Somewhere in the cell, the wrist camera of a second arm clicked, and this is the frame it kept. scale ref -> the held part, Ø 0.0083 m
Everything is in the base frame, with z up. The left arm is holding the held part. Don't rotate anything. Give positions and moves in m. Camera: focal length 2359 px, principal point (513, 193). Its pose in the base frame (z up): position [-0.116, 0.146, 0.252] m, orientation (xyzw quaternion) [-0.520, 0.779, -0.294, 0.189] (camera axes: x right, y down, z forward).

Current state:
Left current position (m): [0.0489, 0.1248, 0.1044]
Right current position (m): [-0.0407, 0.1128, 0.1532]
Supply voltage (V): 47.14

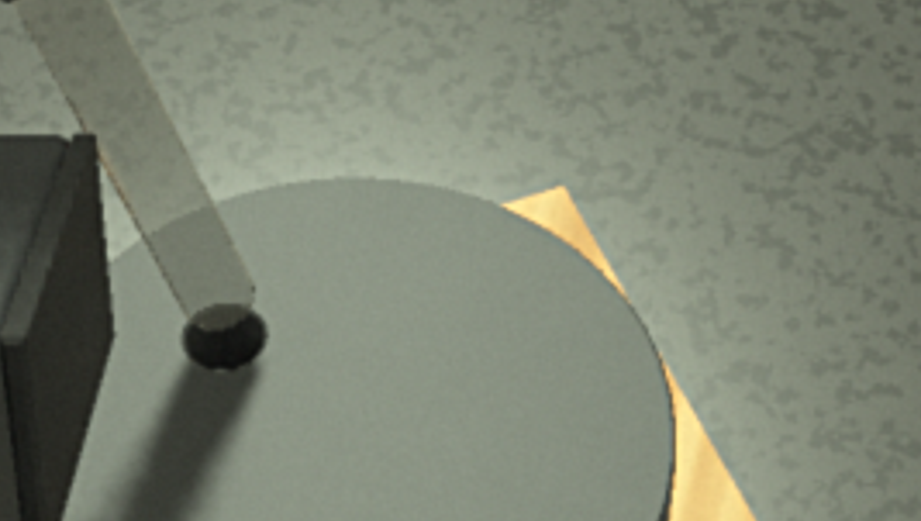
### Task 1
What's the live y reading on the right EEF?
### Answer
0.1128 m
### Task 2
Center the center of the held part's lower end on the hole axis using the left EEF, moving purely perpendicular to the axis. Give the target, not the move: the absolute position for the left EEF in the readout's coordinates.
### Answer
[0.0487, 0.1250, 0.1044]
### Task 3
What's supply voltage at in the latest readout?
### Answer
47.14 V
